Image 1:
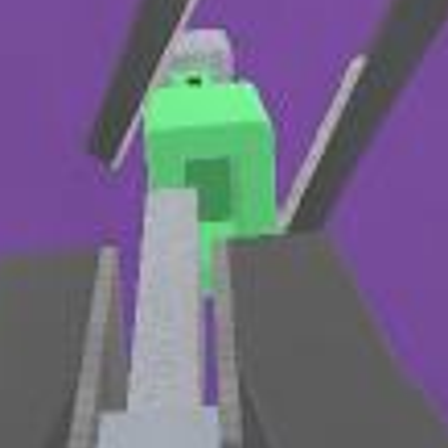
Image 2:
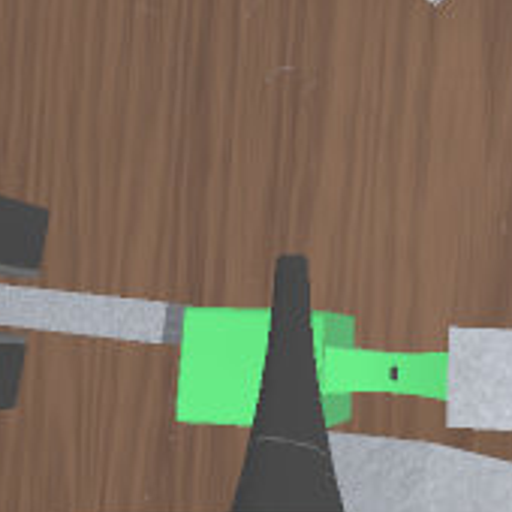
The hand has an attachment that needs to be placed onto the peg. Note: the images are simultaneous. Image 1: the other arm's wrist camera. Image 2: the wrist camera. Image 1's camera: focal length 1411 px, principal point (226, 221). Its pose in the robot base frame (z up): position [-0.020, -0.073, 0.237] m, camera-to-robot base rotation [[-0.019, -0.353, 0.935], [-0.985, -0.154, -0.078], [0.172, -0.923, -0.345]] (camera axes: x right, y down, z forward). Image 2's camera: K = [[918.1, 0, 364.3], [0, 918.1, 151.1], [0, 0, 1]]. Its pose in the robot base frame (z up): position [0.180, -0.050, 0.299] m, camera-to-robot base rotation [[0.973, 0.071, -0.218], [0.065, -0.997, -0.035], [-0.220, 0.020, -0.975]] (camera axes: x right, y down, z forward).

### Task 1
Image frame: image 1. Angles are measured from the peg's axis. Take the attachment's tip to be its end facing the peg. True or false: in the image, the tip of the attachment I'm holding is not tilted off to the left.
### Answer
True
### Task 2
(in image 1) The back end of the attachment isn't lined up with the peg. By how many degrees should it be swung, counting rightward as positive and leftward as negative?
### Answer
+4°
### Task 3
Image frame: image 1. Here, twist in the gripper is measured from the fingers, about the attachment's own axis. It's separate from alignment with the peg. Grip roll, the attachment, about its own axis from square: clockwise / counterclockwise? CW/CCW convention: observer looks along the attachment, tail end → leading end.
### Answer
clockwise
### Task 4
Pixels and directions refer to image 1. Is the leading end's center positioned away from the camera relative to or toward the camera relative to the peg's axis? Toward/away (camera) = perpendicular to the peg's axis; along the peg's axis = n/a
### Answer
toward
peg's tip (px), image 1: (175, 240)
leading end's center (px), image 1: (215, 212)
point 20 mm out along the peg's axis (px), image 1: (177, 185)
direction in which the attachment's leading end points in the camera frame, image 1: [0.09, 0.32, -0.94]
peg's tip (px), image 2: (180, 324)
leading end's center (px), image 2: (206, 362)
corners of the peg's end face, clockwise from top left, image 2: (167, 302), (198, 306), (192, 344), (160, 343)
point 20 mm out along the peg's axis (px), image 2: (318, 340)
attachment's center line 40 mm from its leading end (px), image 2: (501, 376)
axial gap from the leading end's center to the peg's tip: 5.0 mm
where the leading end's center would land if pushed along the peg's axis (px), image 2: (172, 358)
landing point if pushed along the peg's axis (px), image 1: (216, 227)
